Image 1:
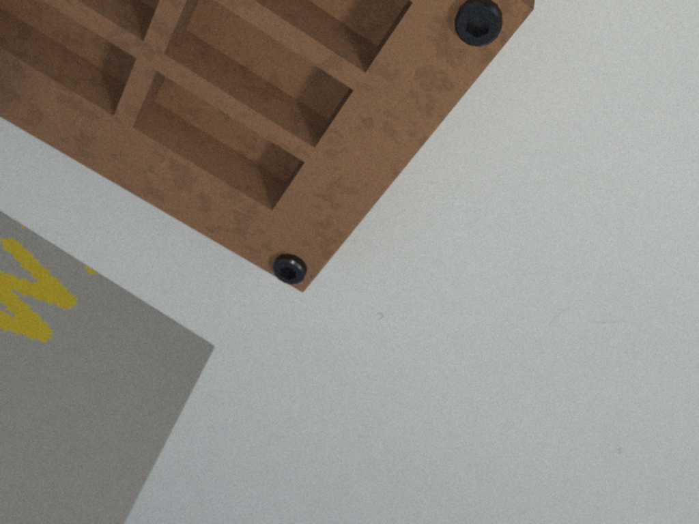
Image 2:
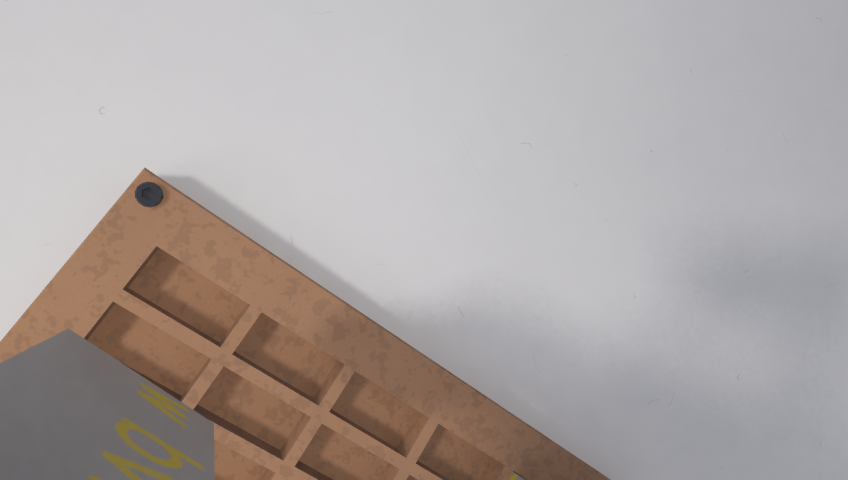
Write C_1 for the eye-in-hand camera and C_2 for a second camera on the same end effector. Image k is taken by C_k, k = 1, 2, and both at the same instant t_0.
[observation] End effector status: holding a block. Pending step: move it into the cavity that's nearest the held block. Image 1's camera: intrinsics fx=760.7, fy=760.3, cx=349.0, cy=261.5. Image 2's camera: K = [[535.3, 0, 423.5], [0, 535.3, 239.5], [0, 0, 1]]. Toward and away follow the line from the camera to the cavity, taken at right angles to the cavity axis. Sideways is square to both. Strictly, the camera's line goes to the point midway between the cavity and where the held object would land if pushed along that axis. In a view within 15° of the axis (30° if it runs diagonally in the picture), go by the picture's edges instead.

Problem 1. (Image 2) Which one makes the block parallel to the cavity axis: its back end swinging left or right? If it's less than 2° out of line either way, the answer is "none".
none
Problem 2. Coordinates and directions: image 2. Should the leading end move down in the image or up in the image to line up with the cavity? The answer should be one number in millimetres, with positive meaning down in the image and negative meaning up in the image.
-1.0
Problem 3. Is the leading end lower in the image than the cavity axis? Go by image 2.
Yes
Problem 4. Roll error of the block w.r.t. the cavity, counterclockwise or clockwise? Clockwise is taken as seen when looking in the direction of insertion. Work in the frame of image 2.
Clockwise
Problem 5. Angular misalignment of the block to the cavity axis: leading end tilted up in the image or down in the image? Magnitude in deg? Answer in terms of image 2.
Up, 1°
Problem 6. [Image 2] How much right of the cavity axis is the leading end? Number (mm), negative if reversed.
1.4
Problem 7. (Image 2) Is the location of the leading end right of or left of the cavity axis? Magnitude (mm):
Right, 1.4 mm
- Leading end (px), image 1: [79, 303]
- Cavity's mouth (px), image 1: [257, 71]
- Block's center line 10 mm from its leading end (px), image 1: [29, 369]
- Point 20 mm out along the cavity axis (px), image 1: [213, 135]
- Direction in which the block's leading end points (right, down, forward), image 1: [0.24, -0.63, 0.74]
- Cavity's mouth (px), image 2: [146, 353]
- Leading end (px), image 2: [116, 410]
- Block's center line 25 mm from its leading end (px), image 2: [83, 463]
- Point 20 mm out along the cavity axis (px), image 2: [136, 366]
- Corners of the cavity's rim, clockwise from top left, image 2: [112, 301], [211, 359], [179, 403], [76, 347]
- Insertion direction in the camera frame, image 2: [-0.36, 0.04, 0.93]
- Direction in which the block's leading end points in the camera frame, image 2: [-0.37, 0.03, 0.93]
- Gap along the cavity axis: 57.1 mm
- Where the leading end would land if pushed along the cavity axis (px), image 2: [152, 356]
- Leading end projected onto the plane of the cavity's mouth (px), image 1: [248, 66]
